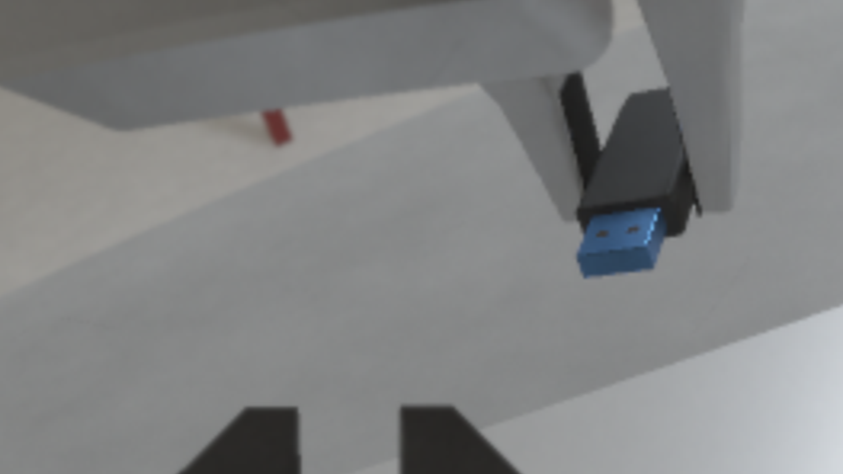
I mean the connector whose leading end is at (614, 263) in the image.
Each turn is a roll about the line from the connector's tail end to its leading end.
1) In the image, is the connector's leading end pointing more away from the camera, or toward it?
toward
